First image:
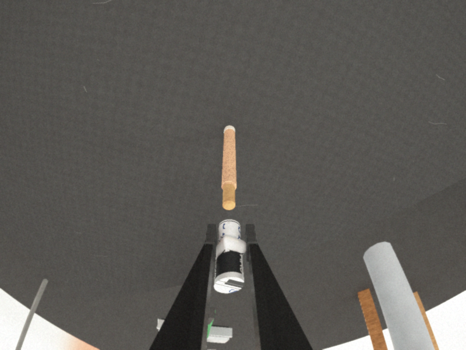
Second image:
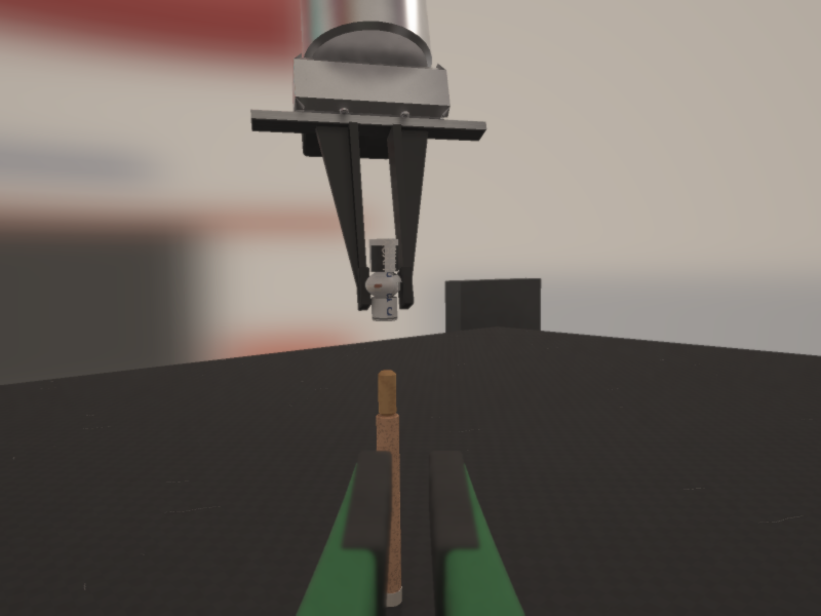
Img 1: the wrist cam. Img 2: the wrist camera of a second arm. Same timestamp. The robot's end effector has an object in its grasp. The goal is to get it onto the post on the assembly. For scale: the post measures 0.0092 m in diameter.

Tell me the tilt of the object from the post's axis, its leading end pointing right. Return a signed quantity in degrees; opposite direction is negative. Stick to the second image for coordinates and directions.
0

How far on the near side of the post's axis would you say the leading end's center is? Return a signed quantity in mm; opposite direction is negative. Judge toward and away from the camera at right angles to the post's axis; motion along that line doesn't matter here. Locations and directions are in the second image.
-7.2

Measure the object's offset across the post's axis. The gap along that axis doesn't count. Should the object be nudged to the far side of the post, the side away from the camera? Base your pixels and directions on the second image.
No
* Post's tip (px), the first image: x=228, y=206
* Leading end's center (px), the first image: x=229, y=226
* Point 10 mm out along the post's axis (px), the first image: x=228, y=216
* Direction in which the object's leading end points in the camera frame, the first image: [0.00, -0.61, 0.79]
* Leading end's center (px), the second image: x=384, y=319
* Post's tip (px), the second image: x=386, y=371
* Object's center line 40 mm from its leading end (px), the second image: x=383, y=242
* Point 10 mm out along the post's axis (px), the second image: x=386, y=351
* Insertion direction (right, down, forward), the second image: [0.01, 1.00, 0.07]
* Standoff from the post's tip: 25.7 mm
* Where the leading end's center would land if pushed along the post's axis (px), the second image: x=385, y=368
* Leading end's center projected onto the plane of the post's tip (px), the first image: x=229, y=199
